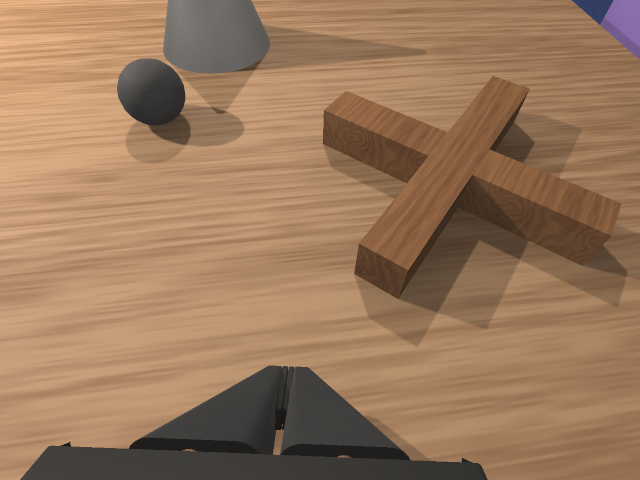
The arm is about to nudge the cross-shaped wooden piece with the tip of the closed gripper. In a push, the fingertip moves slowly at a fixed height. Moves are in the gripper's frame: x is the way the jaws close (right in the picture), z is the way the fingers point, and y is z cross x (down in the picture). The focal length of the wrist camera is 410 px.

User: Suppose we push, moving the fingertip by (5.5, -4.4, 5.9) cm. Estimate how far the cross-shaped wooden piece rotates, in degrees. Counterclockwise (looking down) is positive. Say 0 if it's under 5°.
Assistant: 0
